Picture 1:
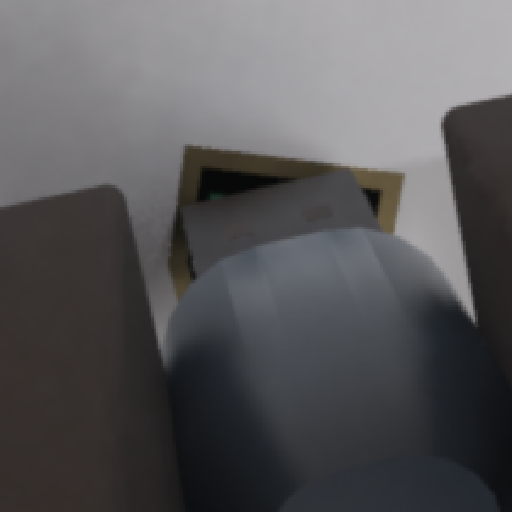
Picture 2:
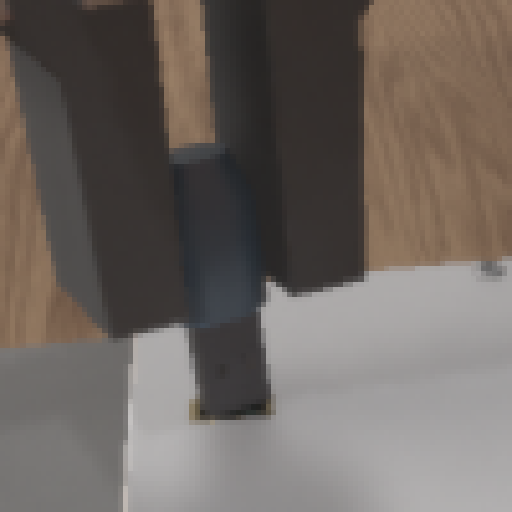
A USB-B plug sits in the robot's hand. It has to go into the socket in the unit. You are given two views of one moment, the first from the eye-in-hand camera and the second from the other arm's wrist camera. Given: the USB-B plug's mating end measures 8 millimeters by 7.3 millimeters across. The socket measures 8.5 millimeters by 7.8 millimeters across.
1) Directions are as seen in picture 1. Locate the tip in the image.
(279, 259)

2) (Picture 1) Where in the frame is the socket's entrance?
(278, 258)

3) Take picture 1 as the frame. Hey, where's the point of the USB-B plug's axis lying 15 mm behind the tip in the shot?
(320, 373)

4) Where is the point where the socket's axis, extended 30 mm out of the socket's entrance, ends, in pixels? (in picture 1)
(336, 503)

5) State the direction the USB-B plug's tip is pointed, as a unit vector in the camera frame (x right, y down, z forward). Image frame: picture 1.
[-0.04, -0.39, 0.92]

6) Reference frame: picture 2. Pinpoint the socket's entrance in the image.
(232, 402)

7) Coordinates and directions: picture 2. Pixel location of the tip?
(231, 399)

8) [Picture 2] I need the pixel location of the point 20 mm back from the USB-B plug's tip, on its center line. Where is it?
(207, 246)

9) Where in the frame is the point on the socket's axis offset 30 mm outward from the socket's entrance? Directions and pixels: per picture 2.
(207, 169)

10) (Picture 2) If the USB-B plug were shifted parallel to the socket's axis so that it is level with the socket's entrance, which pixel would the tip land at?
(231, 402)

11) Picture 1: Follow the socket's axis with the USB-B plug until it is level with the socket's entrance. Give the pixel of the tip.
(279, 257)

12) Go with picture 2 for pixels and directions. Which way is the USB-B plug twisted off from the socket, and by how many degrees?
Counterclockwise, 20°

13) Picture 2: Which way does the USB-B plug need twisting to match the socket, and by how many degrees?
Clockwise, 20°

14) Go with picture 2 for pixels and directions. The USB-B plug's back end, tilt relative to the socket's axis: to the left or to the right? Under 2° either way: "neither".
Left

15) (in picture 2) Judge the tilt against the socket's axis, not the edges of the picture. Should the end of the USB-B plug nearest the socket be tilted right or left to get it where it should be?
left

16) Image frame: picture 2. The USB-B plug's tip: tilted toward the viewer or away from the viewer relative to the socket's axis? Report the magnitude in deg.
1° toward

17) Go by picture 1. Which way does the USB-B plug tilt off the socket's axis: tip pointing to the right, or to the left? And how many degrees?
2° left

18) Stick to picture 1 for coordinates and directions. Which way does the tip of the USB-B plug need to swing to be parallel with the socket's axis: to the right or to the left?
Right
